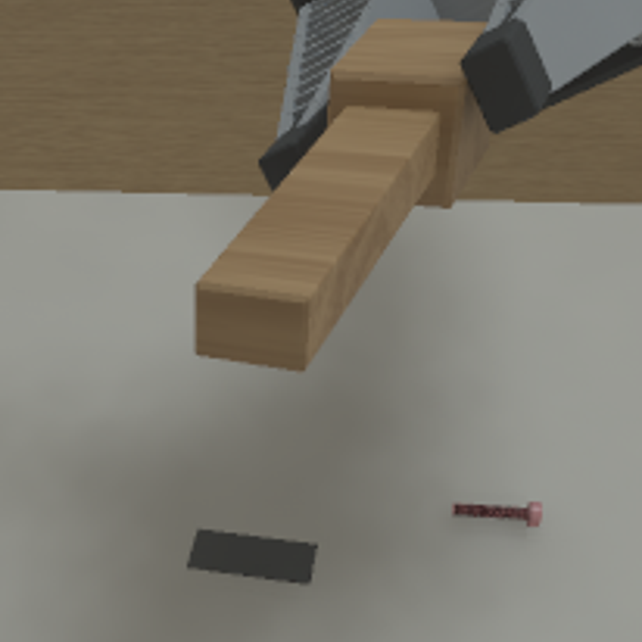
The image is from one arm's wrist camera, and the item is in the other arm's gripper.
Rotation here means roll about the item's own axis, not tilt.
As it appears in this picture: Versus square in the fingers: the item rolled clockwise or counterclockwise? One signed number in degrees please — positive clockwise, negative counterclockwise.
30

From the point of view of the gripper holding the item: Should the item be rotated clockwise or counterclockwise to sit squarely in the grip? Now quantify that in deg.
Clockwise, 30 degrees

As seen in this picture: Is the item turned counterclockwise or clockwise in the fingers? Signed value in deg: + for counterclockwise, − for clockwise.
-30

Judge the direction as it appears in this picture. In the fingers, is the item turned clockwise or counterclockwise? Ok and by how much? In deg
Clockwise, 30 degrees
